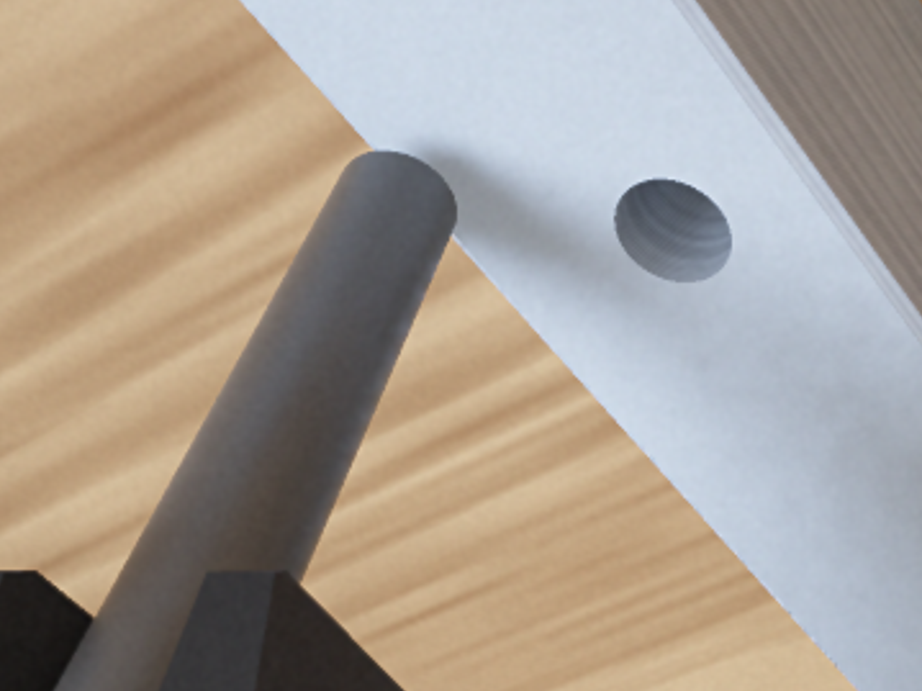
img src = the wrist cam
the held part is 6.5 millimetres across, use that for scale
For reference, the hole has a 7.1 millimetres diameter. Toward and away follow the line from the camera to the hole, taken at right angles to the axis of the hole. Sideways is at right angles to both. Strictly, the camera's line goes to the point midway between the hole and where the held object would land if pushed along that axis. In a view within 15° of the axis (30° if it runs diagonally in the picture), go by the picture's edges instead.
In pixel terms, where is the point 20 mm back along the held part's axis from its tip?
(308, 385)

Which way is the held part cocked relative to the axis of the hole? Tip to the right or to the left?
left

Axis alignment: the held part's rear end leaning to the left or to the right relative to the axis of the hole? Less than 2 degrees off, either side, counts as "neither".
right

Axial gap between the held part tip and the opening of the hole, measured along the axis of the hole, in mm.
3.2 mm

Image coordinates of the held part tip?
(399, 199)

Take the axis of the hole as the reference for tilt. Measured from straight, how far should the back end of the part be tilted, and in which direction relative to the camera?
5°, away from the camera

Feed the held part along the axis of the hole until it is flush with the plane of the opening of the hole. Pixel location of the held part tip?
(418, 173)

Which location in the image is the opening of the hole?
(673, 231)

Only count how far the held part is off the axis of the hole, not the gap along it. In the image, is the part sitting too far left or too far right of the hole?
Left

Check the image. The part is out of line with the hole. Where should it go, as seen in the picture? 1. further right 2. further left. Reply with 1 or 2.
1
